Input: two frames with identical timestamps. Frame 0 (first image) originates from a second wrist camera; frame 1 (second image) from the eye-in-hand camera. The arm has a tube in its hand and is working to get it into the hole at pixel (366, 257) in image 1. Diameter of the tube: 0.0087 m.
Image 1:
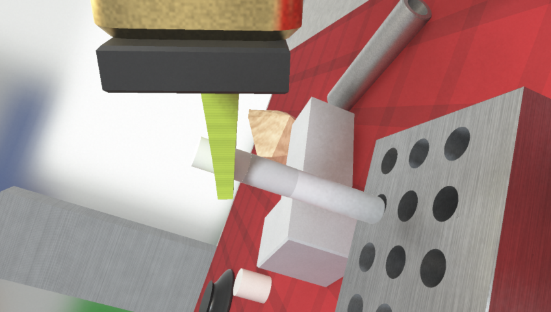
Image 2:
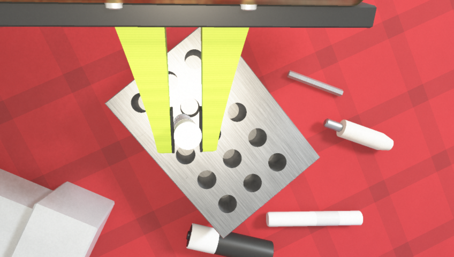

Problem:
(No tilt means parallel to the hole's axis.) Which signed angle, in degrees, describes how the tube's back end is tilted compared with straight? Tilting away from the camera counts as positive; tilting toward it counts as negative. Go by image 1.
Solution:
-1.9°
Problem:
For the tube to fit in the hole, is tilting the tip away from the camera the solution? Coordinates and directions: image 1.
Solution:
No
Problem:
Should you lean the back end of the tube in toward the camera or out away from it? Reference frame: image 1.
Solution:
away
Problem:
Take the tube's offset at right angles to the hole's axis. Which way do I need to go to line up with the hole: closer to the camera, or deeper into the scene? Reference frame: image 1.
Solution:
Deeper into the scene.
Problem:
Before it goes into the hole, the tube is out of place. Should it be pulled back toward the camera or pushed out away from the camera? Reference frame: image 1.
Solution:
Pushed out
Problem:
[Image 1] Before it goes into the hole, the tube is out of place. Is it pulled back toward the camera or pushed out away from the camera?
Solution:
Pulled back
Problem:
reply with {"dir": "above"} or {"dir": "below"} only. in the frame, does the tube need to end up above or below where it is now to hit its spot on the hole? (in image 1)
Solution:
{"dir": "below"}
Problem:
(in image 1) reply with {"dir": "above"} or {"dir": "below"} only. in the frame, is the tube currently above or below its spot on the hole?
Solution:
{"dir": "above"}
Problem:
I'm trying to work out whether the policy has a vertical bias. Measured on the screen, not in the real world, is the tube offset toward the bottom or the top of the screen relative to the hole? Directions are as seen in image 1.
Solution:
Top
